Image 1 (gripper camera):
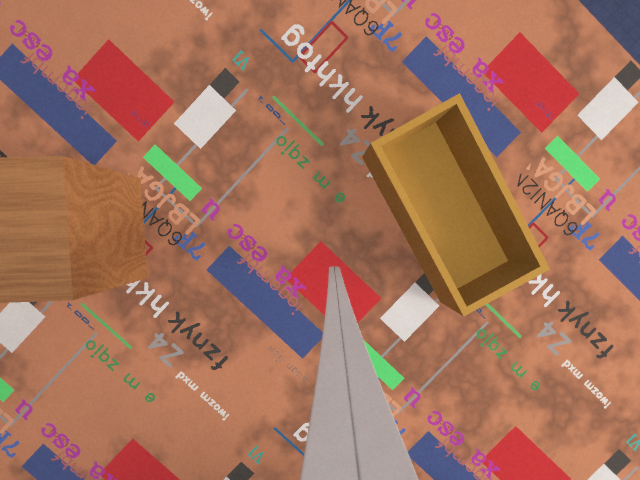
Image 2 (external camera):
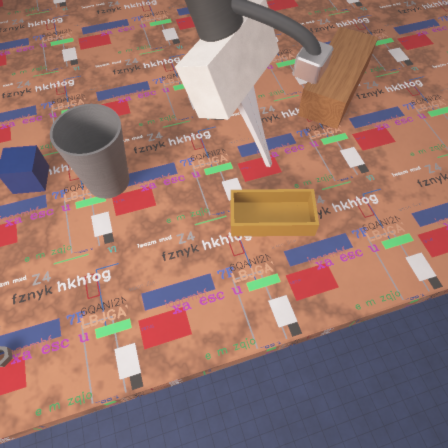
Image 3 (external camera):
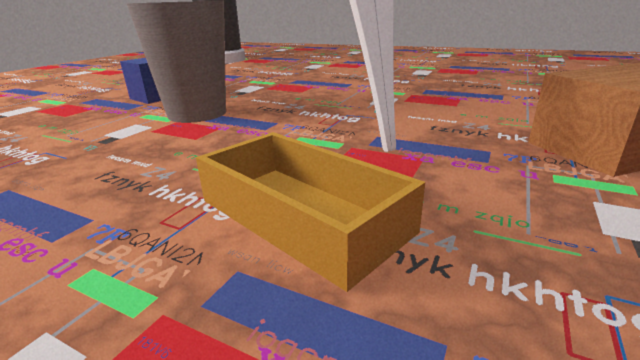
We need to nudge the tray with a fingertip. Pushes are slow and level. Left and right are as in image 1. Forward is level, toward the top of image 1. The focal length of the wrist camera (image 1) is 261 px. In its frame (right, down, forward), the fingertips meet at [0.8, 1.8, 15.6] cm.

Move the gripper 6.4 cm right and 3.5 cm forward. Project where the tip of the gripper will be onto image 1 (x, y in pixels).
[442, 211]

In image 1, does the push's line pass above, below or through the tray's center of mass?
Through it

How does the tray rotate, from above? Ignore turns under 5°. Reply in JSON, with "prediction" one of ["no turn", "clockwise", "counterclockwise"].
{"prediction": "no turn"}

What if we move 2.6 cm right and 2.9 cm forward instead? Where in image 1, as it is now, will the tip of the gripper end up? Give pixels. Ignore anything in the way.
[378, 220]

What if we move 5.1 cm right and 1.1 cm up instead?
[426, 273]
